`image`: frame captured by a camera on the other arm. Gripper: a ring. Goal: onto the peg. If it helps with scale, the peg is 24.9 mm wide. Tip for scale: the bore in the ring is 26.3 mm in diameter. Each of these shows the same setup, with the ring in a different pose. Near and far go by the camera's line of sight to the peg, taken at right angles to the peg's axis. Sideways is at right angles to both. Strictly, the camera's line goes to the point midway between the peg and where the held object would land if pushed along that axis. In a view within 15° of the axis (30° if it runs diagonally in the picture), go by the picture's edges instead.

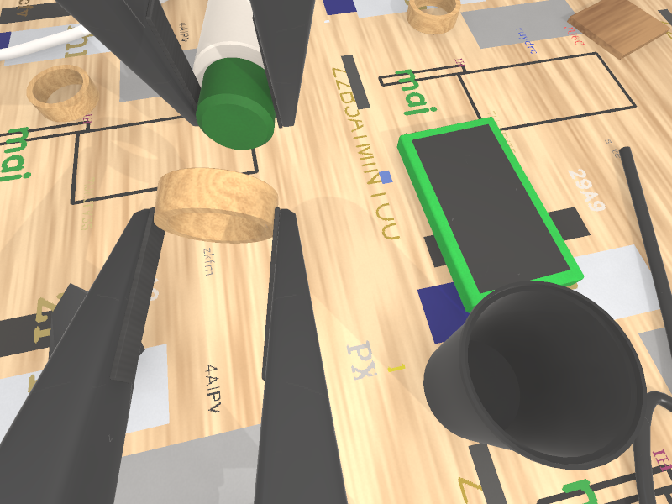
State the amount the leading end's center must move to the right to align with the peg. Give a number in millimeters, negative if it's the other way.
1.4
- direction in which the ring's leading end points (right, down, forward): [0.01, -0.97, 0.24]

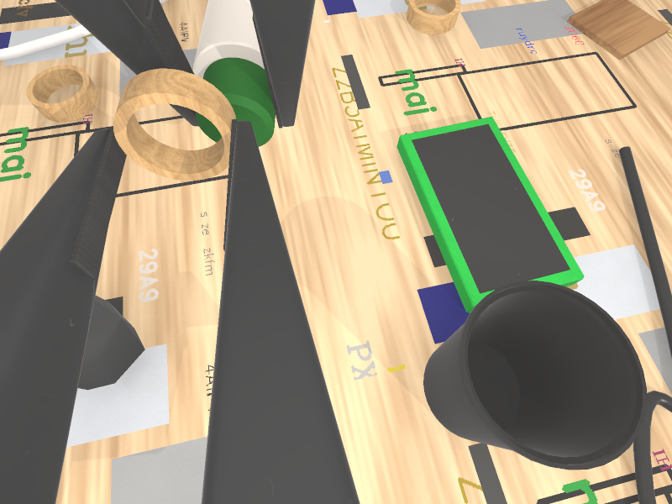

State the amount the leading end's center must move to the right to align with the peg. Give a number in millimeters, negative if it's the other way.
16.0
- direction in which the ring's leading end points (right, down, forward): [-0.10, -0.85, 0.51]

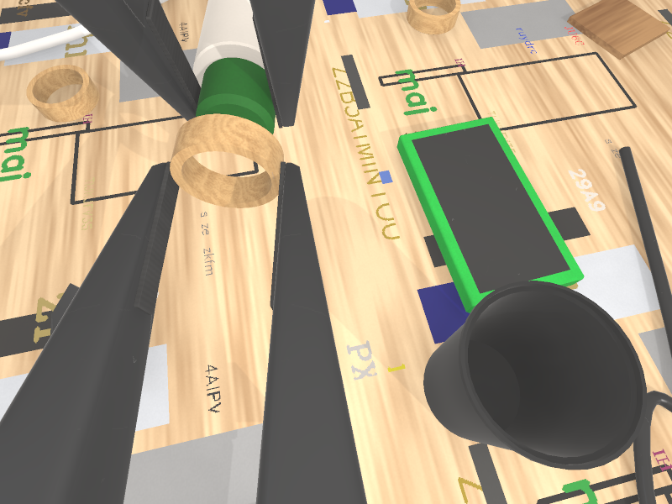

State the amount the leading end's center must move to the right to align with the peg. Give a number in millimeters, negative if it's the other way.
0.0
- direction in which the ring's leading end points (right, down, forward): [0.00, -0.91, 0.42]

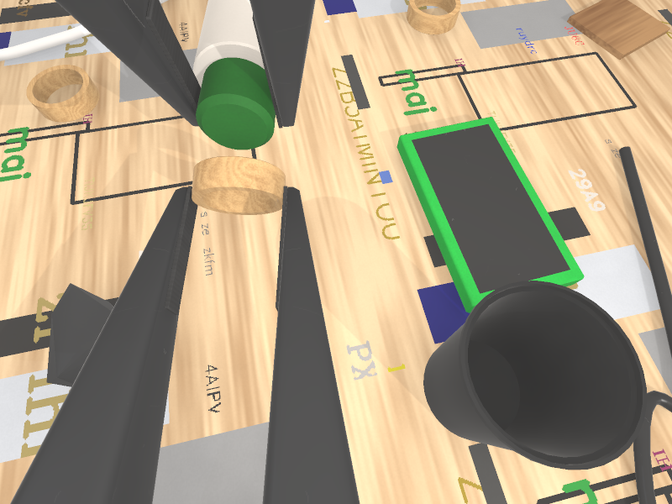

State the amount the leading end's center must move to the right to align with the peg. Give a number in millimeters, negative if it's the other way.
-3.9
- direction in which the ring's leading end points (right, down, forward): [-0.01, -0.98, 0.18]
